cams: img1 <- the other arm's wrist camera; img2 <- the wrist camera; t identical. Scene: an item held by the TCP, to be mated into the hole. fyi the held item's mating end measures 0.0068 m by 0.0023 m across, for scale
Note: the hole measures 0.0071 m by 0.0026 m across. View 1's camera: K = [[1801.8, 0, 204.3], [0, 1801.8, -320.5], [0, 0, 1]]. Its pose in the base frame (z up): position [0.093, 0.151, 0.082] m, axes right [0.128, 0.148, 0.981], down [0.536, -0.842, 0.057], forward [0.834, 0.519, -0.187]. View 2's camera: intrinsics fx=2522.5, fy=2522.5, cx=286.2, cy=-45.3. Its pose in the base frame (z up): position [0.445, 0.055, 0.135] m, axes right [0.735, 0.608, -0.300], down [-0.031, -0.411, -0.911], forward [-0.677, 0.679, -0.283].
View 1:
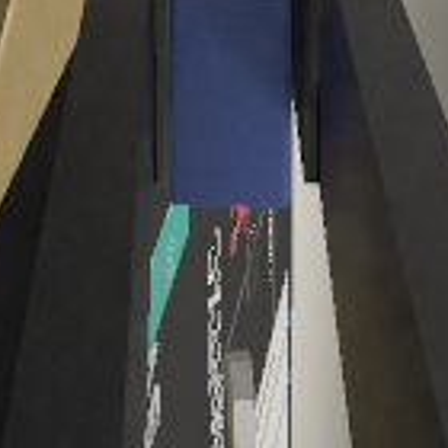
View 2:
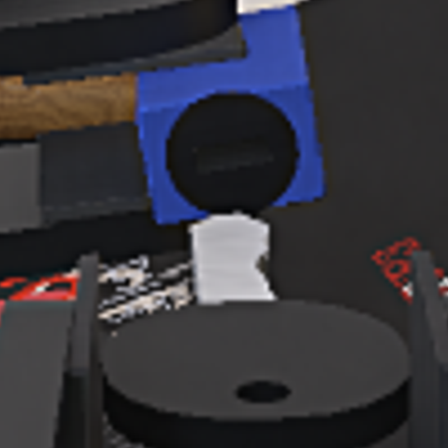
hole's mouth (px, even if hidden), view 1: (231,171)
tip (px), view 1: (239,356)
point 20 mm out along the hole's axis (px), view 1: (230,345)
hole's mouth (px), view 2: (232,154)
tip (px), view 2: (228,226)
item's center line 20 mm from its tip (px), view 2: (243,310)
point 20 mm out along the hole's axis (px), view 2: (237,232)
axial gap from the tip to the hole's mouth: 20.8 mm
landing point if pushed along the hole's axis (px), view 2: (223,146)
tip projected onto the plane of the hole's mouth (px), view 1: (240,174)

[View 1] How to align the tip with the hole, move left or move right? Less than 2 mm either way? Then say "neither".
neither

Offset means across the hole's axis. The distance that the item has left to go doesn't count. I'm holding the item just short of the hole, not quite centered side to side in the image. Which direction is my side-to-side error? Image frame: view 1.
Rightward.

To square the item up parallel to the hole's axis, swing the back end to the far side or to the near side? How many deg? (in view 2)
1.9° to the far side

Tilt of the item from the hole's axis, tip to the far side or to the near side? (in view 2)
far side
